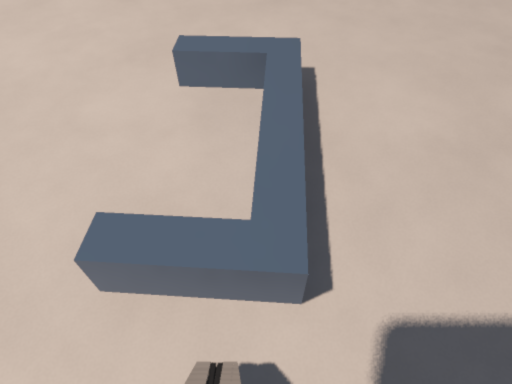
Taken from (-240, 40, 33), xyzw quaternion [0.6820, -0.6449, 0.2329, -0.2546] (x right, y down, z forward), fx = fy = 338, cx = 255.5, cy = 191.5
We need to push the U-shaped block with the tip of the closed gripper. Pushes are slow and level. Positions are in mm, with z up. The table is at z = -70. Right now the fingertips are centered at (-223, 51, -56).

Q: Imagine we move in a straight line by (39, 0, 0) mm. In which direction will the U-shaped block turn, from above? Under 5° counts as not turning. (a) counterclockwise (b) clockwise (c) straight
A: c

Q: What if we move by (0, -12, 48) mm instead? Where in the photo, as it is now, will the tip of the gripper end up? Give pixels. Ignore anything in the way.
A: (277, 296)
